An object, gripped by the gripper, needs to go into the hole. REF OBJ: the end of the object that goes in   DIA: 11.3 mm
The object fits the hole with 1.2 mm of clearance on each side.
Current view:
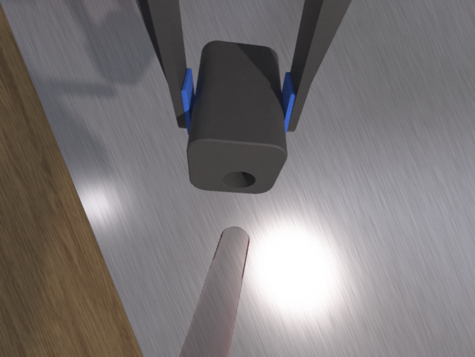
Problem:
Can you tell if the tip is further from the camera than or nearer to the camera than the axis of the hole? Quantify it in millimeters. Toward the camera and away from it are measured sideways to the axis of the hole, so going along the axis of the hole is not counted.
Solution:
4.8 mm further
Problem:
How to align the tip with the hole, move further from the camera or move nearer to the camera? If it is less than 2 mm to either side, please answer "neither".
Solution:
nearer
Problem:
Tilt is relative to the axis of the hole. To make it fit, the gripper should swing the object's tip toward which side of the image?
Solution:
Left
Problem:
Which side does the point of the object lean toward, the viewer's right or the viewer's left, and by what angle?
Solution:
The viewer's right, 9°
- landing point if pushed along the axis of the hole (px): (236, 185)
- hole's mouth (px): (239, 180)
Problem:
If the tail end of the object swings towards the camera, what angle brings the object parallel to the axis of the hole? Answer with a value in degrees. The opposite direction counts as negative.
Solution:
-33
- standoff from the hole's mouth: 22.7 mm
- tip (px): (235, 237)
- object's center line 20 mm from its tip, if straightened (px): (234, 293)
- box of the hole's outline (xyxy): [222, 171, 255, 187]
